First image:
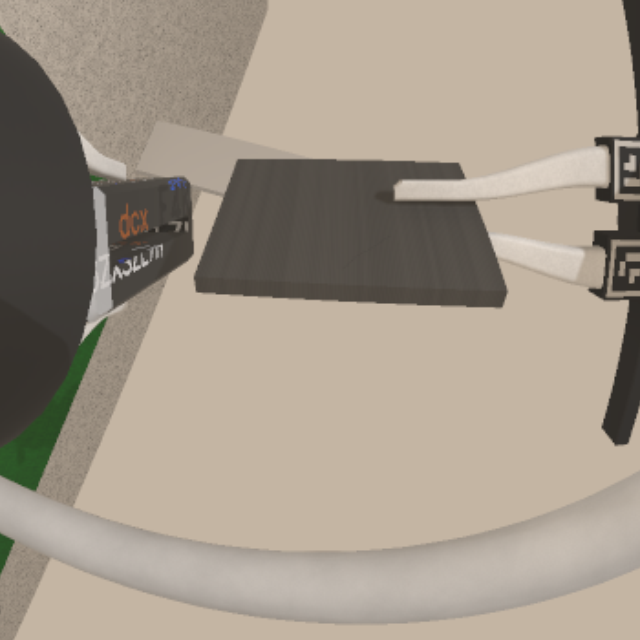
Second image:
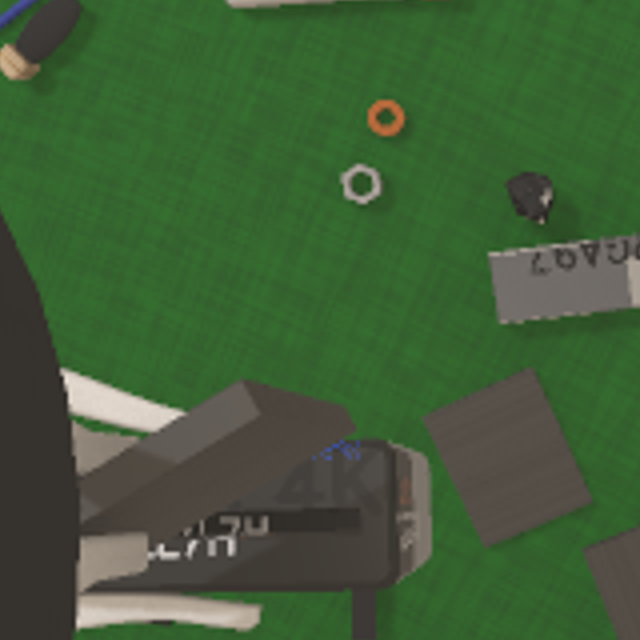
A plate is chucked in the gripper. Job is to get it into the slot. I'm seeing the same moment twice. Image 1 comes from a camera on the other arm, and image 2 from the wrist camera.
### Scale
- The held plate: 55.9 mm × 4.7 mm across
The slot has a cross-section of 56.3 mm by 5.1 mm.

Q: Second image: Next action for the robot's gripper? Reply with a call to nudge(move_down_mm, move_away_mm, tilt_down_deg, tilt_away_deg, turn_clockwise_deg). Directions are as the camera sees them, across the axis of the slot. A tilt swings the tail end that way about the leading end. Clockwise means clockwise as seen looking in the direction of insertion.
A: nudge(4.8, 5.1, -2, 0, 27)
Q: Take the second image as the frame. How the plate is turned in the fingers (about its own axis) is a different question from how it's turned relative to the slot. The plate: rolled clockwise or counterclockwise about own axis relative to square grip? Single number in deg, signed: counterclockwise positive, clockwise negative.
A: 27
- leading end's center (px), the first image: (220, 215)
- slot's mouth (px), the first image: (157, 236)
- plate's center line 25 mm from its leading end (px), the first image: (315, 217)
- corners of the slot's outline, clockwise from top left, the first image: (110, 244), (187, 215), (188, 231), (111, 268)
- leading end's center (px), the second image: (213, 498)
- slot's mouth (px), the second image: (214, 525)
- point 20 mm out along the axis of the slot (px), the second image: (181, 529)
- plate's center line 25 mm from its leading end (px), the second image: (167, 505)
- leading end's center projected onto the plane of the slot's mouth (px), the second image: (237, 498)
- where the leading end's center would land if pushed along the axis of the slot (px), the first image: (162, 216)
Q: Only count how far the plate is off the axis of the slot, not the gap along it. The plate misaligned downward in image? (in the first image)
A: No
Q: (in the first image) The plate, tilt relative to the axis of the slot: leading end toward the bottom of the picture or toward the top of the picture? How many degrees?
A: up, 2 deg
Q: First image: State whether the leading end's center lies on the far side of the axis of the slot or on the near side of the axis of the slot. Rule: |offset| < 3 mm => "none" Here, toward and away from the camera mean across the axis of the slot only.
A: far side
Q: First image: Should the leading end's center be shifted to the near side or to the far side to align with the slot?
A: near side
